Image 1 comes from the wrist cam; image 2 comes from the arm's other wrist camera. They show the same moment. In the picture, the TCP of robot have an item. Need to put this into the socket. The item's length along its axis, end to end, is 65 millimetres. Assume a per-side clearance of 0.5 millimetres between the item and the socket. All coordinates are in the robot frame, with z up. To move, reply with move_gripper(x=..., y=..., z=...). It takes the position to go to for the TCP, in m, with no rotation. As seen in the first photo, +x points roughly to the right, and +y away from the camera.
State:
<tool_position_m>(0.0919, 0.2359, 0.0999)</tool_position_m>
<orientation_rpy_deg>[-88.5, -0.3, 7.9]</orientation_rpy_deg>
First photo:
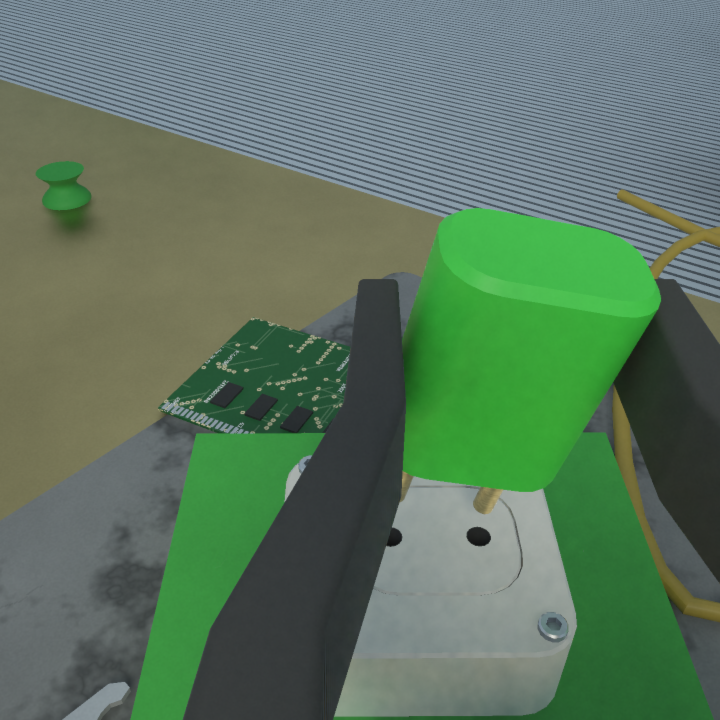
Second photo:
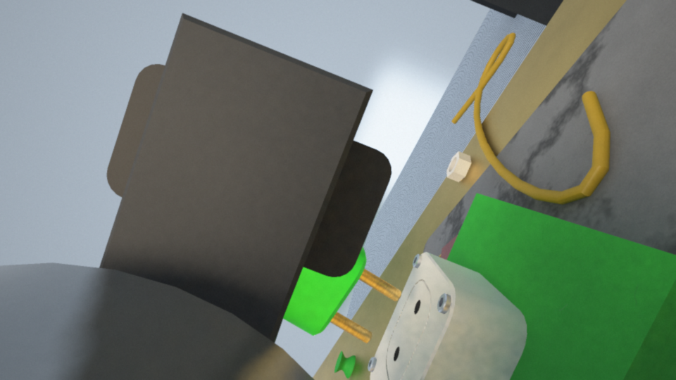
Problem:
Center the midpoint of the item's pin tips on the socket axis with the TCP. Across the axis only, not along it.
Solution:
move_gripper(x=0.0917, y=0.2336, z=0.0999)
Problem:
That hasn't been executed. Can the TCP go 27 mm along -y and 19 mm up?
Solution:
move_gripper(x=0.0919, y=0.2089, z=0.1189)
